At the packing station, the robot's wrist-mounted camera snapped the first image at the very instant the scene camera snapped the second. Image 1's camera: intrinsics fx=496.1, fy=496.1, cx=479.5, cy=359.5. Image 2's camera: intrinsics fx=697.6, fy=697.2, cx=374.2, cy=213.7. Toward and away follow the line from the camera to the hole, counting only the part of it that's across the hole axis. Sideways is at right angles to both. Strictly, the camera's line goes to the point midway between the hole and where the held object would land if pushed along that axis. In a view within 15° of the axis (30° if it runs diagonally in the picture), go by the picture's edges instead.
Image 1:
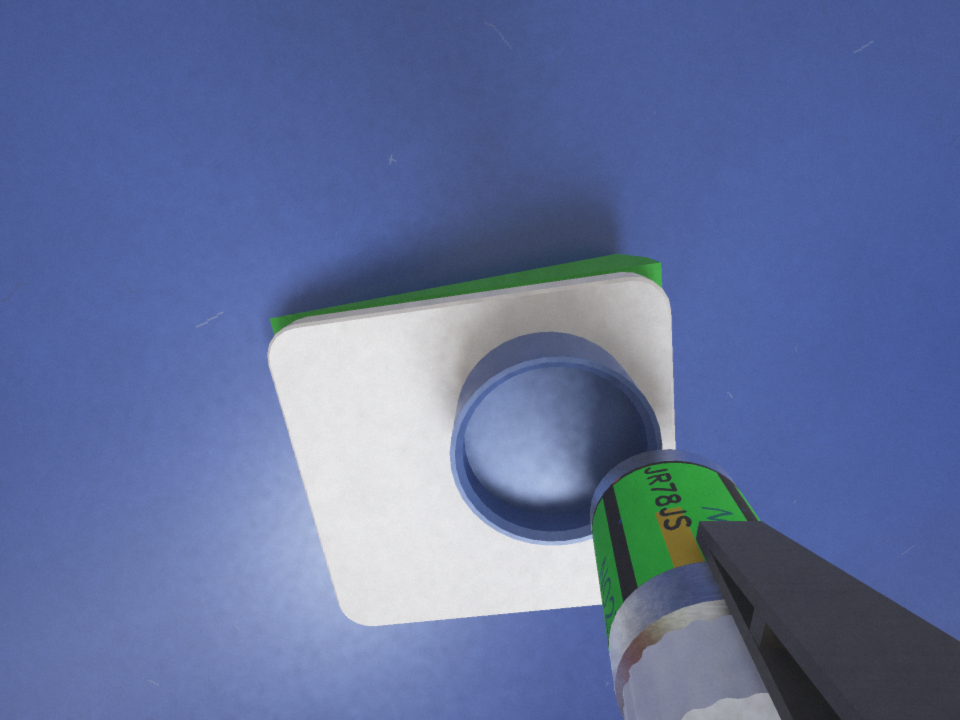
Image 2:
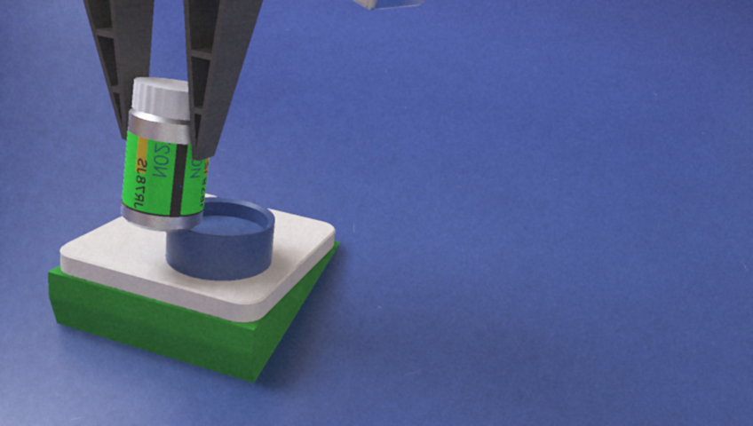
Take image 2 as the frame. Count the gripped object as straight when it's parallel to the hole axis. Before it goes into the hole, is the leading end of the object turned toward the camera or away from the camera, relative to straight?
toward

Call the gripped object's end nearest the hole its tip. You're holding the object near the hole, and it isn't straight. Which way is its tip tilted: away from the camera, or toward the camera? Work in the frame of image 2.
toward

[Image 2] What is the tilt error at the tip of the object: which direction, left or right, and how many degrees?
Left, 3.8°

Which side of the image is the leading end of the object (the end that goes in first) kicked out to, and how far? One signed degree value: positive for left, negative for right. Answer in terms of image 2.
3.8°

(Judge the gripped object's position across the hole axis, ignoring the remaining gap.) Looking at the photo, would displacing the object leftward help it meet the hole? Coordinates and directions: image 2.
No

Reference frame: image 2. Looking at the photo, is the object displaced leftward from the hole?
Yes

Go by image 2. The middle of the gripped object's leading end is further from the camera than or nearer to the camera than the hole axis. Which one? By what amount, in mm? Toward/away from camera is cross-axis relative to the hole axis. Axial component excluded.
13.0 mm nearer

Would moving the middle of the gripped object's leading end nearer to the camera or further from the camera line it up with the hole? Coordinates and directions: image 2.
Further

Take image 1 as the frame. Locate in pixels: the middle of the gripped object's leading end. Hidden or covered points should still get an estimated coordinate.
[662, 510]

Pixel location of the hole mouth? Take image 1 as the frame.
[555, 457]

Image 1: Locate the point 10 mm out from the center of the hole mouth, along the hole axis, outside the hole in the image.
[560, 479]

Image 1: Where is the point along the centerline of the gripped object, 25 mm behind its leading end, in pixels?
[690, 582]

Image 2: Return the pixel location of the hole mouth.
[221, 215]

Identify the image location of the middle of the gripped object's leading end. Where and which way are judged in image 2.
[161, 220]

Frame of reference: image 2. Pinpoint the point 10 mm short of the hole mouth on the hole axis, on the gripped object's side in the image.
[222, 196]

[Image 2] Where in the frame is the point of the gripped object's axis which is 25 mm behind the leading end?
[167, 167]

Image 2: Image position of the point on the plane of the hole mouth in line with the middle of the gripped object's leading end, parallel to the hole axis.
[161, 223]

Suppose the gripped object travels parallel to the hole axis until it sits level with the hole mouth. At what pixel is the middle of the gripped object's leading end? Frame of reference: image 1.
[660, 506]

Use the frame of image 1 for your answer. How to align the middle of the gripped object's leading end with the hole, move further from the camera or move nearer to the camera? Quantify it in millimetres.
23.2 mm nearer

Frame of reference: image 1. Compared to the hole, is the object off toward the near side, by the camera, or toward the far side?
Toward the far side, 23.2 mm.
